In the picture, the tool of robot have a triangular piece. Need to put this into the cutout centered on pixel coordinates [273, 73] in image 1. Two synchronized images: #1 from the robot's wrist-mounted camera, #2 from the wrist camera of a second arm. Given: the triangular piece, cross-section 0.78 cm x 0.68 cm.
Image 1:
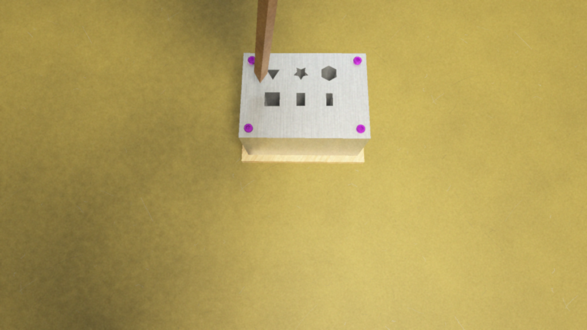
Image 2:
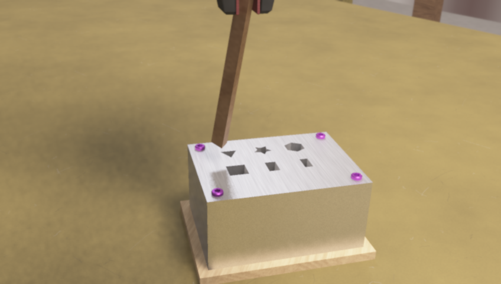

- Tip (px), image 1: (260, 76)
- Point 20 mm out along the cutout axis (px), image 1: (270, 52)
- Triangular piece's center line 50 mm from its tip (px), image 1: (267, 11)
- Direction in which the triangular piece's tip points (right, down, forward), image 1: [-0.16, 0.24, 0.96]
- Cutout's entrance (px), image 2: (229, 153)
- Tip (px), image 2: (219, 144)
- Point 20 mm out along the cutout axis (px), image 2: (229, 116)
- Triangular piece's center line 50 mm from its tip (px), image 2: (238, 41)
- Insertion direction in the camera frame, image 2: [-0.02, 0.90, 0.44]
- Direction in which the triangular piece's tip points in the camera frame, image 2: [-0.19, 0.90, 0.39]
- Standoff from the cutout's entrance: 9.1 mm
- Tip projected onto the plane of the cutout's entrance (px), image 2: (219, 161)
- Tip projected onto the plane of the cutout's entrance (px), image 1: (262, 84)
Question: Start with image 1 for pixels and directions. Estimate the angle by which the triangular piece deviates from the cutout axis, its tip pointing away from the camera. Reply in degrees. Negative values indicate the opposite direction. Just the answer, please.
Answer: 2
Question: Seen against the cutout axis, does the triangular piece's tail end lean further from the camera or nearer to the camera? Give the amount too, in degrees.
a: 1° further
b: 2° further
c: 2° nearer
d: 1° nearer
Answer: c
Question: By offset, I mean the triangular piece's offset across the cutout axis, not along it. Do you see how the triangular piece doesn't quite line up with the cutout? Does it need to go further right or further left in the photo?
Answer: It needs to go further right.
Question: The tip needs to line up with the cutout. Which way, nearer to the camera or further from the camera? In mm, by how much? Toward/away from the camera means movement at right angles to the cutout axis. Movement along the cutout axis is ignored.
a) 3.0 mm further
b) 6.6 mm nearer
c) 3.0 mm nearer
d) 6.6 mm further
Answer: d
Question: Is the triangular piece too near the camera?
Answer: Yes
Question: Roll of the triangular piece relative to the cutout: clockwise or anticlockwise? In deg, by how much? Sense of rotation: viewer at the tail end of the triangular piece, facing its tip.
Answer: 0°
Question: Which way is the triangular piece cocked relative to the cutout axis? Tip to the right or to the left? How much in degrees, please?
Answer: Left, 10°
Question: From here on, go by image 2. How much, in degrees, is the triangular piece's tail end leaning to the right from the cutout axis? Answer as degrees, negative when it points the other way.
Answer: 10
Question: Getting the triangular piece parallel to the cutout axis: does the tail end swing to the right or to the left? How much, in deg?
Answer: Left, 10°
